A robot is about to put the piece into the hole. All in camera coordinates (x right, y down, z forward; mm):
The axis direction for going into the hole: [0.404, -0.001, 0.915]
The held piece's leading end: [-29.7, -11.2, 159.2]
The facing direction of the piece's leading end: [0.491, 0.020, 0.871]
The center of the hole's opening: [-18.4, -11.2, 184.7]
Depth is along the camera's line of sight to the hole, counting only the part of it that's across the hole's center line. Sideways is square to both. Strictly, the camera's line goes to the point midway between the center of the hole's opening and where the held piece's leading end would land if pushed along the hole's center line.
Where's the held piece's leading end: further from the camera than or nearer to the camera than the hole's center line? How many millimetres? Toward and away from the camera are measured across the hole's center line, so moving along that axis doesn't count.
0.0 mm

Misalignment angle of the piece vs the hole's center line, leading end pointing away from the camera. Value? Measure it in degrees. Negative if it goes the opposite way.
-6

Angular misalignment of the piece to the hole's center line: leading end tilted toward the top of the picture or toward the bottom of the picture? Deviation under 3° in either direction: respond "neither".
neither

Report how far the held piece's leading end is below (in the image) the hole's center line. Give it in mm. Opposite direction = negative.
0.0
